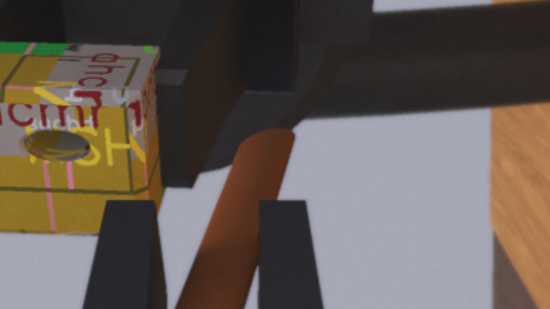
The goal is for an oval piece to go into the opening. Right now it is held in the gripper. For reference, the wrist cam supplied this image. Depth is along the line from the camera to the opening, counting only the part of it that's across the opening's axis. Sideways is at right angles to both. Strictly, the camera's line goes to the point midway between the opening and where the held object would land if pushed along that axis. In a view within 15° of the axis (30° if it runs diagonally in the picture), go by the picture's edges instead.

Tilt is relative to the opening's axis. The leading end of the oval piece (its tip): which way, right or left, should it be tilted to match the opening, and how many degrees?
Left, 5°
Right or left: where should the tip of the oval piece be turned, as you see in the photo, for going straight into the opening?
left
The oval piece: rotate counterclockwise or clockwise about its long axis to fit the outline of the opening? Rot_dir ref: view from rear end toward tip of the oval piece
clockwise
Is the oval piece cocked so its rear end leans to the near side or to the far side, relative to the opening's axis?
far side
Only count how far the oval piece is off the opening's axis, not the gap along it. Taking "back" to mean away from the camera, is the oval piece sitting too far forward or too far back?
too far forward
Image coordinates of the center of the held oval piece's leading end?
[267, 142]
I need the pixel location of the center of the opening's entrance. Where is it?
[56, 147]
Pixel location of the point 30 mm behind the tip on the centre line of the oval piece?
[219, 279]
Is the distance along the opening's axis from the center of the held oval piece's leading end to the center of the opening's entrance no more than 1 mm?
no
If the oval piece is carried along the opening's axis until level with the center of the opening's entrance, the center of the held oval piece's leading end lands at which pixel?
[268, 131]
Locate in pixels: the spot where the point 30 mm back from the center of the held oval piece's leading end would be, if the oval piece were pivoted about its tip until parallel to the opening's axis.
[248, 281]
